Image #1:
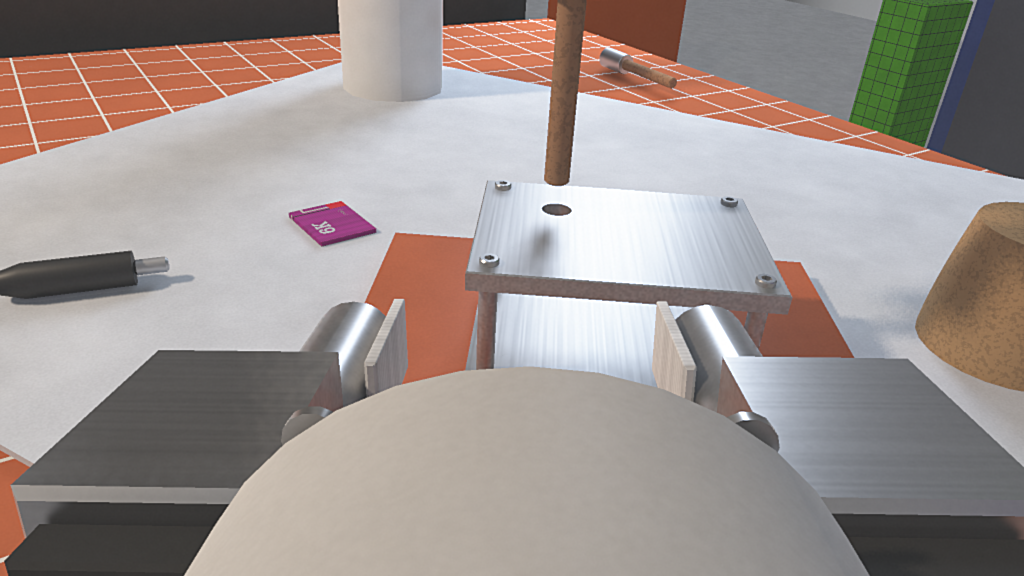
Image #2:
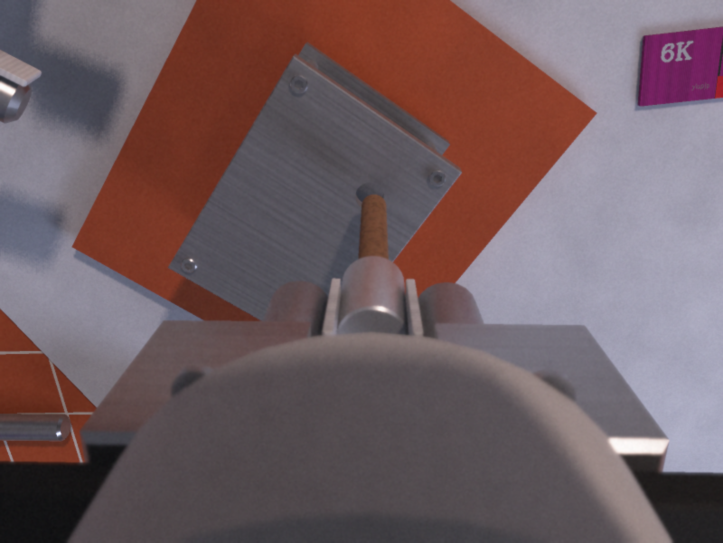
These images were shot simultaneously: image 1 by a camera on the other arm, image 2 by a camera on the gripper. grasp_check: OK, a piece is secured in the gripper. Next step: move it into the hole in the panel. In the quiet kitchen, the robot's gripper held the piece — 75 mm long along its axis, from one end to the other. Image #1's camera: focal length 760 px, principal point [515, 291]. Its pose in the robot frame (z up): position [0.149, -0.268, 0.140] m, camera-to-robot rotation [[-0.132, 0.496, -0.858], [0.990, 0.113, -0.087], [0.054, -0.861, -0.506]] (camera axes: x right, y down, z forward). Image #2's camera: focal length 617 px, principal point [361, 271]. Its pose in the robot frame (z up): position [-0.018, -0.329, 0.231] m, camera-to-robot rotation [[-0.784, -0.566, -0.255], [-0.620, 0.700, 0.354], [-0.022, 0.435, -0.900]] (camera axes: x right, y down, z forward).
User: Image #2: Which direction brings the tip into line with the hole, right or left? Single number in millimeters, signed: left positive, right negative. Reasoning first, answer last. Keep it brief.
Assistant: Tip at [373, 205], hole at [369, 196]
Gap along the axis ≈ 8.0 mm
Pushed straight in, it lands at [374, 196]
Its miss has a component of 4.5 px right
Scale that way ≈ 3.2 px/mm
Offset = 4.5 / 3.2 = 1.4 mm
Answer: +1.4

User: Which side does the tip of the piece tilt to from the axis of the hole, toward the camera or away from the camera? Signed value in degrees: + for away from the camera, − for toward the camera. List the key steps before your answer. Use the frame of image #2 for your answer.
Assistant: If it were straight, the piece would be seen about 20° from end-on
It's seen about 20° from end-on
Its back end leans 20 - 20 = 0°
Answer: 0
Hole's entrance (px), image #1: [556, 209]
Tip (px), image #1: [556, 182]
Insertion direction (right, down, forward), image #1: [-0.05, 0.86, 0.51]
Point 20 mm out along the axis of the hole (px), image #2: [368, 219]
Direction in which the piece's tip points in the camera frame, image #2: [0.02, -0.44, 0.90]
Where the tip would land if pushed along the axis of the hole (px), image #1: [554, 207]

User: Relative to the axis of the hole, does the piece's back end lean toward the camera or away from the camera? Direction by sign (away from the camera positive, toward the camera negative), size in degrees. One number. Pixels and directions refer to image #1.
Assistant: 0
